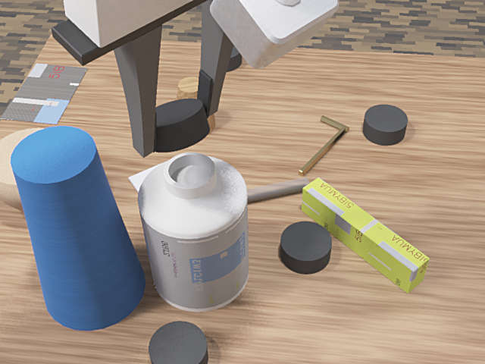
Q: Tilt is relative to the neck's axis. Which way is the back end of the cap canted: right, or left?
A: It's canted left.
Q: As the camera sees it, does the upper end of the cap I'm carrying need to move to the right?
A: Yes
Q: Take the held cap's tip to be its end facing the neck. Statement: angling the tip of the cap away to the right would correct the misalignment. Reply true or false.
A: false
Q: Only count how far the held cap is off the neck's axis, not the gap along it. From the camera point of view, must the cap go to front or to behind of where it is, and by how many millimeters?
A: To behind, 2 mm
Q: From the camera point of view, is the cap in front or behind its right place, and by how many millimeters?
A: In front, 2 mm
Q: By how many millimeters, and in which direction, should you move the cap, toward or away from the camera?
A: 2 mm away from the camera
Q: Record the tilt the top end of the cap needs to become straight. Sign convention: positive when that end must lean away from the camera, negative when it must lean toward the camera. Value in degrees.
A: -18.9°
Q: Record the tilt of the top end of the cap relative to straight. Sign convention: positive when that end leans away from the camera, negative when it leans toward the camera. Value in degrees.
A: 18.9°
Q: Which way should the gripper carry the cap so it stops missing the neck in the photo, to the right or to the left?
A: It should carry it to the right.
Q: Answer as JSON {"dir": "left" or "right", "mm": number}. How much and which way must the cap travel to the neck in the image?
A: {"dir": "right", "mm": 4}
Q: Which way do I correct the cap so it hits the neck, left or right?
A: right
